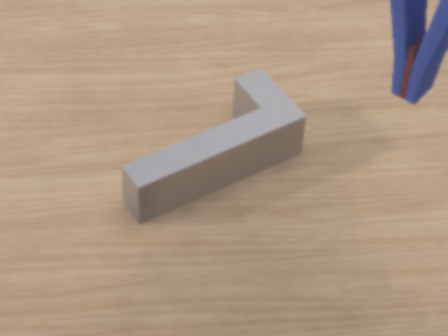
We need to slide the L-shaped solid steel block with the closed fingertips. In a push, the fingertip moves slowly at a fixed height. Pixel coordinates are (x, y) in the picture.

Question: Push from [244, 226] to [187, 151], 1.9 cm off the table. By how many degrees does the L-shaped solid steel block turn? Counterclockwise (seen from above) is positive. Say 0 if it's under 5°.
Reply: -24
